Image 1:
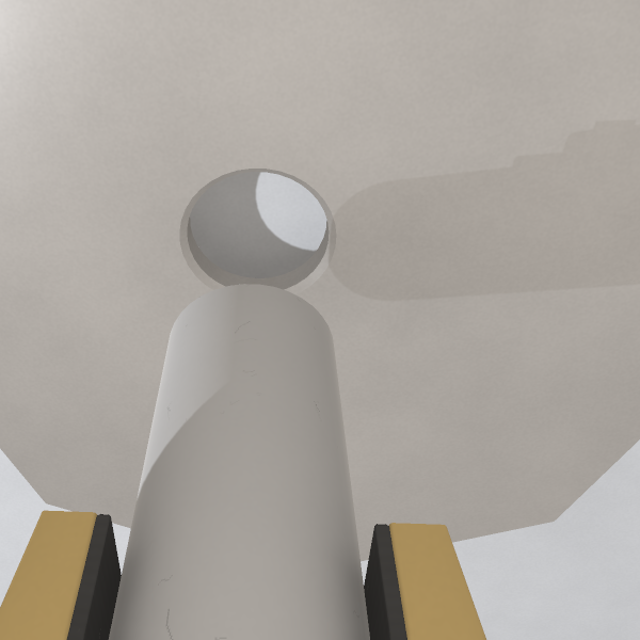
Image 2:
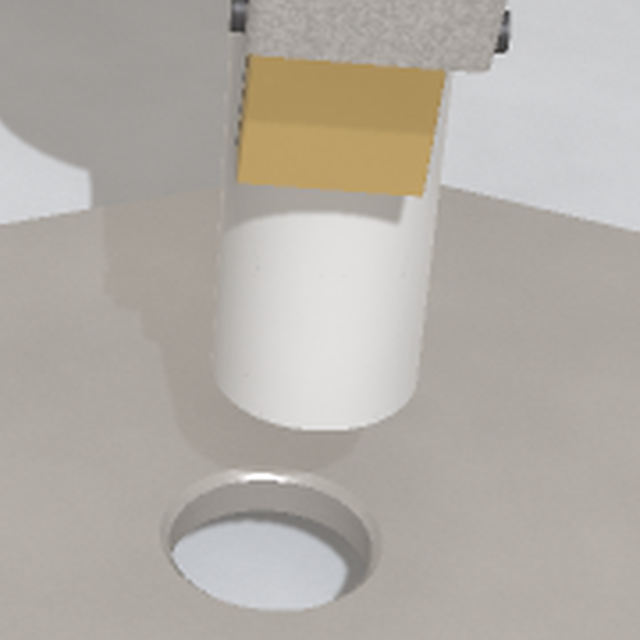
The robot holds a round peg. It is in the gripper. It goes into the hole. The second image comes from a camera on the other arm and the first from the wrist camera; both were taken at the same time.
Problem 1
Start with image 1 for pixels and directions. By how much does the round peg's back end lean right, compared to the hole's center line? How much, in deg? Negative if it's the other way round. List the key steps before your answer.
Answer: Tip at (250, 351)
30 mm back along its center line: (245, 503)
If it were straight, that would be at (245, 503)
The difference has a component of 0.0 px left
At about 7.64 px/mm, that's 0.0 / 7.64 = 0.0 mm
Its back end leans asin(0.0 / 30) = 0° that way
Answer: 0
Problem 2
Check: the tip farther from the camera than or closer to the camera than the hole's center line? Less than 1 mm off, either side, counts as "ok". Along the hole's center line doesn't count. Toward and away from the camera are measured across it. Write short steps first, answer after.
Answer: Image 1: tip at (250, 351), hole at (257, 239)
Image 2: tip at (314, 368), hole at (271, 535)
Let g be the gap along the axis, d the offset away from image 1's camera, and s the offset to the right in image 1
s ≈ -0.5 mm
In image 1 it looks 19.1 mm out along the axis: 0.52 g + 0.86 d = 19.1
In image 2 it looks 23.0 mm out along the axis: 0.77 g + 0.04 d + 0.64 s = 23.0
Solving: g = 30.1 mm, d = 4.0 mm
Answer: farther
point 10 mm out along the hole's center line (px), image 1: (256, 266)
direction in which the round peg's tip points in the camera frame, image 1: [0.04, -0.51, 0.86]
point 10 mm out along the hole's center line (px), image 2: (275, 480)
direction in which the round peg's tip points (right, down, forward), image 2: [-0.04, 0.83, 0.55]
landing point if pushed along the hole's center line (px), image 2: (299, 539)
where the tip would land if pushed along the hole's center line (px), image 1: (254, 256)
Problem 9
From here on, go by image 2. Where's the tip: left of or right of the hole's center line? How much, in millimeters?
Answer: 4.1 mm right
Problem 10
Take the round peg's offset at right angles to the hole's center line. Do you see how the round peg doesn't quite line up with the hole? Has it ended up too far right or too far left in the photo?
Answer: It's ended up too far right.
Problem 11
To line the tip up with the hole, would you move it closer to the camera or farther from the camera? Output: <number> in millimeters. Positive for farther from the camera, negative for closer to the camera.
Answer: 0.2
